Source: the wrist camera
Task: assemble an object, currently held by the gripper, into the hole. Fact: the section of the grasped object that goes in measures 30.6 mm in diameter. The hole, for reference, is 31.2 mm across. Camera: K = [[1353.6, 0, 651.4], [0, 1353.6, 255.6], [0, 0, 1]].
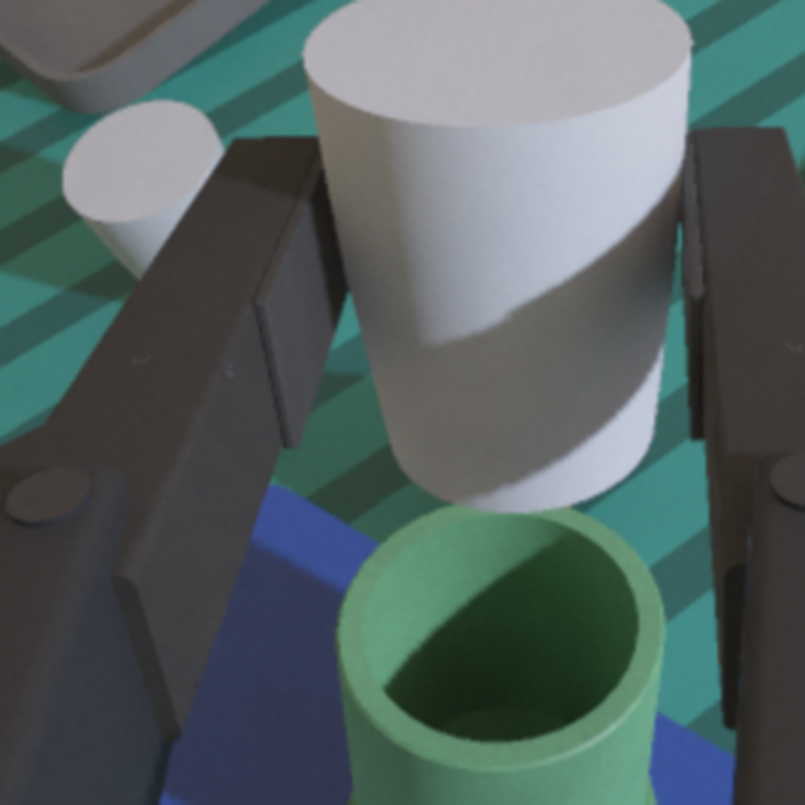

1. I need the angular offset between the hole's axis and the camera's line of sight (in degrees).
36

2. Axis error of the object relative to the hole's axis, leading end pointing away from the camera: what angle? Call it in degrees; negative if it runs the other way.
-6

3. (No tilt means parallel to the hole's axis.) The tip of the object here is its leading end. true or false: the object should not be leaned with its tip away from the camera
false

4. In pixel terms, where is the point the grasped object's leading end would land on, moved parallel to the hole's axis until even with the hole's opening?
x=520, y=607

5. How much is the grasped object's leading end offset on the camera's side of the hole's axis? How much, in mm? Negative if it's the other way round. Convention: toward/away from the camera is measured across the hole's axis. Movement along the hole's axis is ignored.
-2

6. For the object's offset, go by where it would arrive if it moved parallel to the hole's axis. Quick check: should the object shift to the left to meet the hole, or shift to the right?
It should shift to the left.

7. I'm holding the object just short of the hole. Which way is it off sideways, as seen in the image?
Right.

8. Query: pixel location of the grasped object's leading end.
x=522, y=421

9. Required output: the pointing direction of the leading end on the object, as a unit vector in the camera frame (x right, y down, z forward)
[0.00, 0.84, 0.53]

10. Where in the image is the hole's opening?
x=502, y=619

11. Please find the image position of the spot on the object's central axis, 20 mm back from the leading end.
x=512, y=254

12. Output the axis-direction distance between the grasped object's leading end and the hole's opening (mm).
30

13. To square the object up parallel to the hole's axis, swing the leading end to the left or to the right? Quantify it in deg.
3 deg left

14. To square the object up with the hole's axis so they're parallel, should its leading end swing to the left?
yes
